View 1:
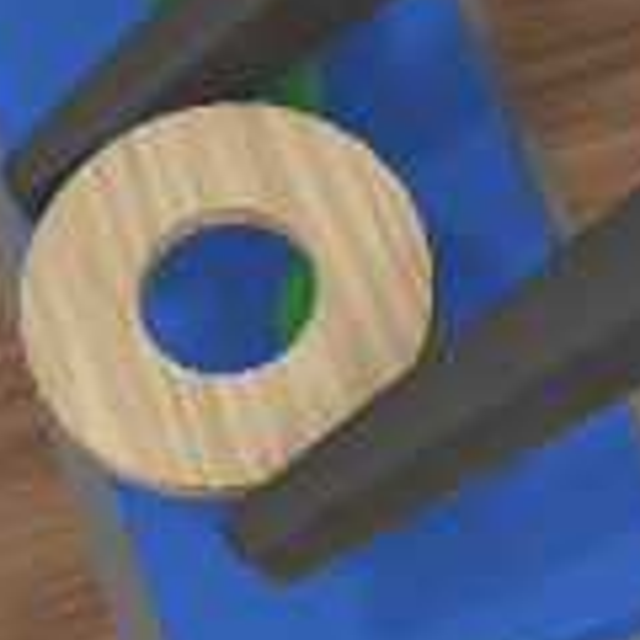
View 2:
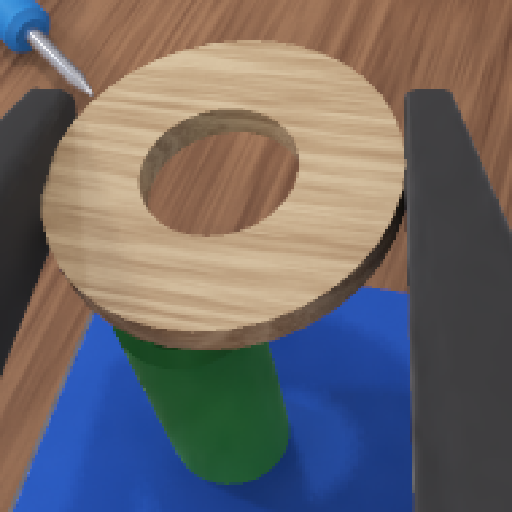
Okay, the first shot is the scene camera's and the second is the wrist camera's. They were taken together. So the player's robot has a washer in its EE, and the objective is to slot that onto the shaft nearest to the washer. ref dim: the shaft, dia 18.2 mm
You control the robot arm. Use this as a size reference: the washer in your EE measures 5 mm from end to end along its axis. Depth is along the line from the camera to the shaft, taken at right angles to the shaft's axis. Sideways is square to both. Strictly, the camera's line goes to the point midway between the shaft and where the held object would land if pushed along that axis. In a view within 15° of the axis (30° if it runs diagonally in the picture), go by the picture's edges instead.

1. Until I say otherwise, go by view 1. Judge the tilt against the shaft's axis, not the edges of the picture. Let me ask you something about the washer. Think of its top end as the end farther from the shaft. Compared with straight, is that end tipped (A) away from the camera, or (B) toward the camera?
B
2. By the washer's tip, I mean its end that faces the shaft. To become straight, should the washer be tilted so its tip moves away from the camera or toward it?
It should be tilted so its tip moves toward the camera.
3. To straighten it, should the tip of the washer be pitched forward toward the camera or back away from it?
The tip should be pitched forward toward the camera.
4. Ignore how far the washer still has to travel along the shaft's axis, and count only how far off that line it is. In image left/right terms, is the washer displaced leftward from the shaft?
Yes
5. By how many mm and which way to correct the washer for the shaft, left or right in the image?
13.5 mm right
